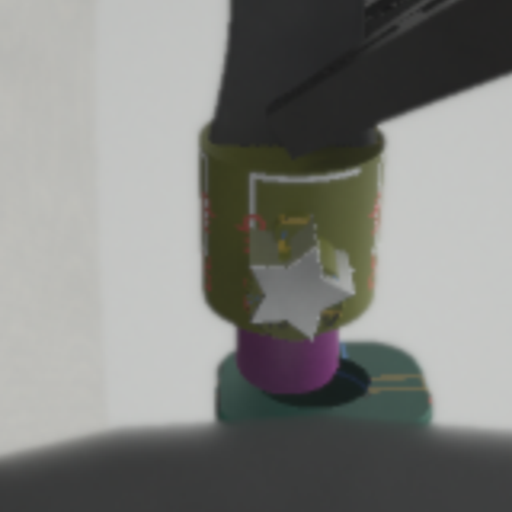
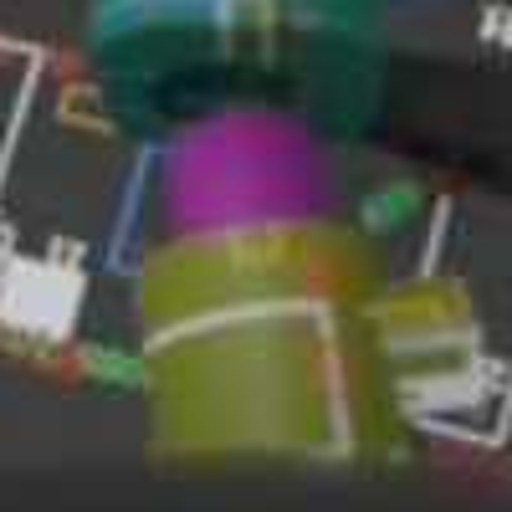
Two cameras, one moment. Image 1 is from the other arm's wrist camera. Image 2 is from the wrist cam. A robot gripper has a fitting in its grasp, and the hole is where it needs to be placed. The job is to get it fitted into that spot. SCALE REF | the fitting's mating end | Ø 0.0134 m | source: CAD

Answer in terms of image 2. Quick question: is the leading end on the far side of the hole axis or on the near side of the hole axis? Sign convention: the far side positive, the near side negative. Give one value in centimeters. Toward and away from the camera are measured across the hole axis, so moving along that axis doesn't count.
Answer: 0.4
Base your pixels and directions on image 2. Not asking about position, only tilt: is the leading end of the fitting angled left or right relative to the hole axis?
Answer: left
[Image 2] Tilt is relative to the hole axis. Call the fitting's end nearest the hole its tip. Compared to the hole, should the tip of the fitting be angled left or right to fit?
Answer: Right.
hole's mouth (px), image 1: [313, 379]
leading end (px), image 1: [286, 364]
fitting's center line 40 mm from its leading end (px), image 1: [294, 70]
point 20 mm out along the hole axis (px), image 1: [316, 238]
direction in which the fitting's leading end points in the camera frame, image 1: [-0.06, 0.82, 0.56]
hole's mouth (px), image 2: [229, 98]
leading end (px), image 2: [238, 140]
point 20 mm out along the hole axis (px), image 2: [227, 313]
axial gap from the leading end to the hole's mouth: 0.3 cm
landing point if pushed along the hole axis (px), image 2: [238, 113]
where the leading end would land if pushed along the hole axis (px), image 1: [286, 382]
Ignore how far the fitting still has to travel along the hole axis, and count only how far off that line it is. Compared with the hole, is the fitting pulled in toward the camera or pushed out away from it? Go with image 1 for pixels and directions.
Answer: Pulled in
